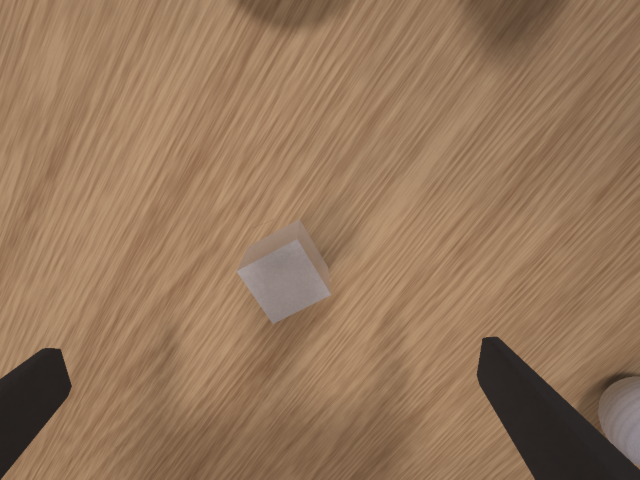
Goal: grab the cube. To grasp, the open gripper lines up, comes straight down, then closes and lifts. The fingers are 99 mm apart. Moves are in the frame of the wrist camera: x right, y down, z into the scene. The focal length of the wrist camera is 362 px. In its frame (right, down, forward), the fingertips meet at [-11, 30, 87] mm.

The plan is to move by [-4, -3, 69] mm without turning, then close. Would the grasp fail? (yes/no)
yes
